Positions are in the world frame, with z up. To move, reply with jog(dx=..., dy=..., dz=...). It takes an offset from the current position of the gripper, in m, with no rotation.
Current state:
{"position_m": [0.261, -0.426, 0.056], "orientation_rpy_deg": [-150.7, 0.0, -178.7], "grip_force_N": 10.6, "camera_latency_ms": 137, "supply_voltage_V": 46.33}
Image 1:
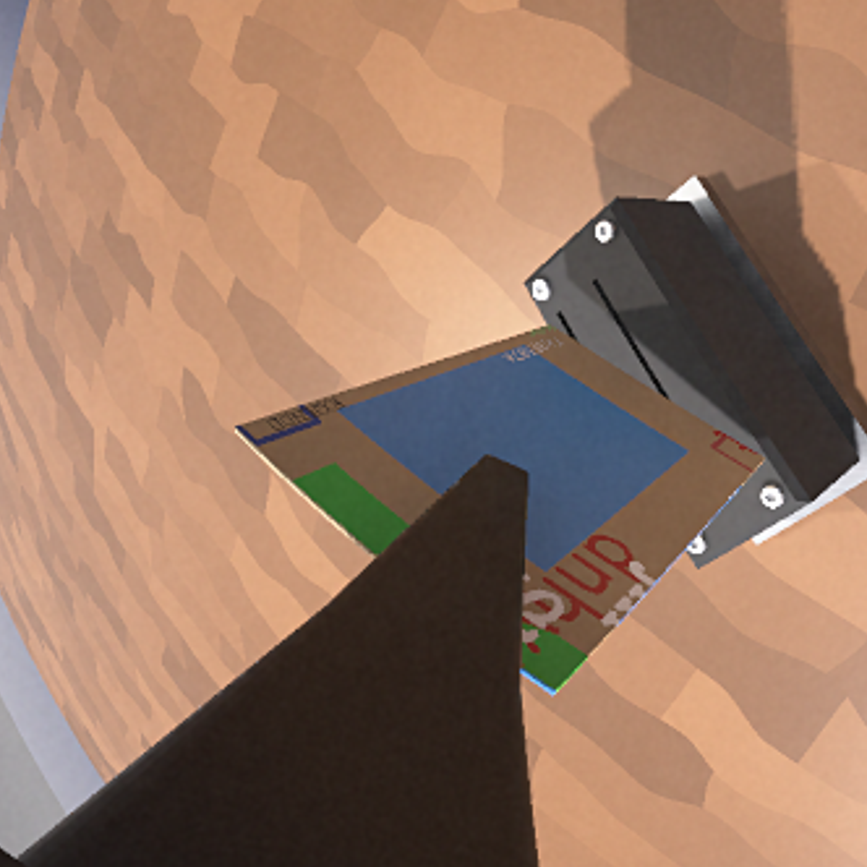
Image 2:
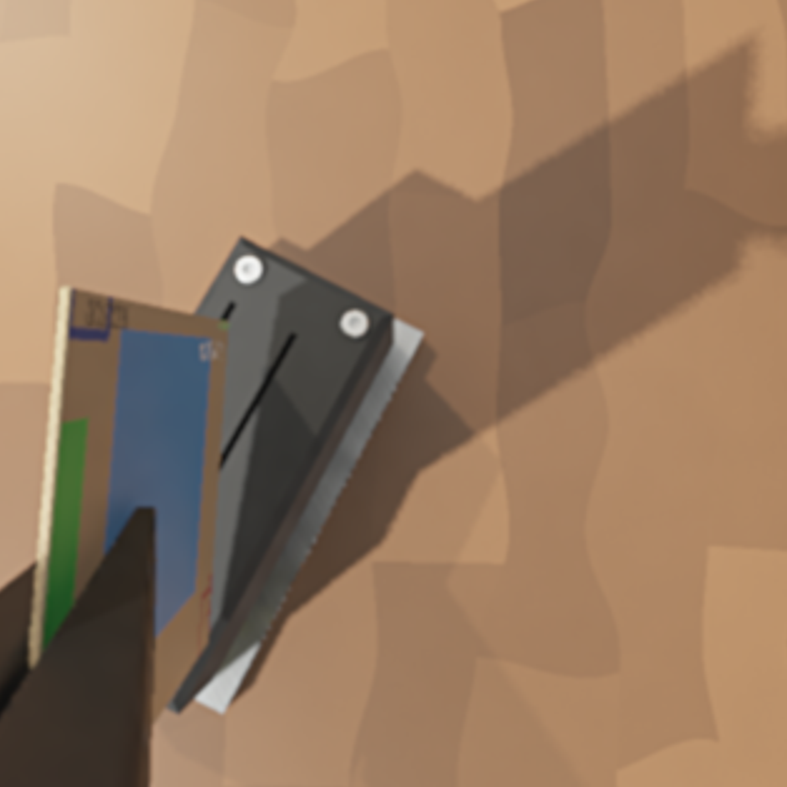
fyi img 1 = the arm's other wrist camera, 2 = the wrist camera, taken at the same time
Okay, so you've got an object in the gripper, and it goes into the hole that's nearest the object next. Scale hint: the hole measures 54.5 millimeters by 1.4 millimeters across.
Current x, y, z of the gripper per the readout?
[0.261, -0.426, 0.056]
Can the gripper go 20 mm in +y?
jog(dx=0.000, dy=0.020, dz=0.000)
